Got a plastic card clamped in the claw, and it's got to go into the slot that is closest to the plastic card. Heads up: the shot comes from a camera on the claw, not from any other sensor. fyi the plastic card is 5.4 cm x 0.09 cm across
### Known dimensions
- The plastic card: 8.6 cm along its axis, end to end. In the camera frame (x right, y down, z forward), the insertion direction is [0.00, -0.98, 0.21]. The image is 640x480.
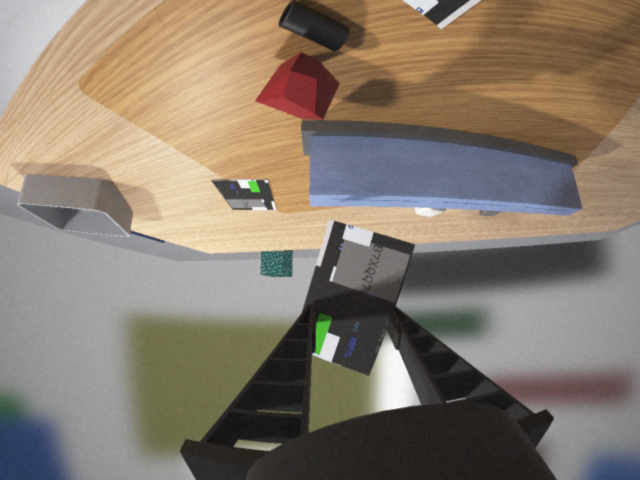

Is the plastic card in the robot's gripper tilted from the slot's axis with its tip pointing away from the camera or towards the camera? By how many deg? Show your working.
If it were straight, the plastic card would be seen about 76° from end-on
It's seen about 87° from end-on
Its back end leans 87 - 76 = 11° away from the camera, so its tip points towards the camera
So: Towards, 11°

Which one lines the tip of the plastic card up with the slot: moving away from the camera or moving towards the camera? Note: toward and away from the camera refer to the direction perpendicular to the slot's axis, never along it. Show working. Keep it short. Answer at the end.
Tip at [371, 231], slot at [376, 200]
Gap along the axis ≈ 17.8 mm
Pushed straight in, it lands at [370, 203]
Its miss has a component of 2.5 px away from the camera
Scale that way ≈ 0.56 px/mm
Offset = 2.5 / 0.56 = 4.5 mm
So: Towards

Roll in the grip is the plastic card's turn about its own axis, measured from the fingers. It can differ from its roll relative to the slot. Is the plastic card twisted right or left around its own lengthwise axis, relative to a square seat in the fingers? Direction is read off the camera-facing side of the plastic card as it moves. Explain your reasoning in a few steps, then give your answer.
Across its tip, its midline runs from [331, 219] to [413, 243]
Square in the fingers, that would run from [330, 218] to [410, 243]
So it's rolled about 18° left
So: Left

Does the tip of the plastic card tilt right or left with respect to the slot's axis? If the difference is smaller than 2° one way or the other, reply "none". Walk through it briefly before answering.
Tip at [371, 231]
50 mm back along its center line: [346, 310]
If it were straight, that would be at [373, 316]
The difference has a component of 27.7 px left
At about 1.7 px/mm, that's 27.7 / 1.7 = 16.3 mm
Its back end leans asin(16.3 / 50) = 19° that way, so its tip points right
So: Right

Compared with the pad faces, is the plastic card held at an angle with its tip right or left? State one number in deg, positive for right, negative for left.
17

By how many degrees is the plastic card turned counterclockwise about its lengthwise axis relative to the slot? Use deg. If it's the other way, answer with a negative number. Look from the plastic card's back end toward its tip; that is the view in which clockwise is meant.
16

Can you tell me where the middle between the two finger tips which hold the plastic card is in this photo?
[350, 312]

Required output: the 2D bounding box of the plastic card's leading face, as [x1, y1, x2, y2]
[331, 219, 413, 243]

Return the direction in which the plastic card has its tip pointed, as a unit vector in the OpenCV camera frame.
[0.29, -0.96, -0.03]

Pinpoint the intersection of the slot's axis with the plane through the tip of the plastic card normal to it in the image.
[377, 229]
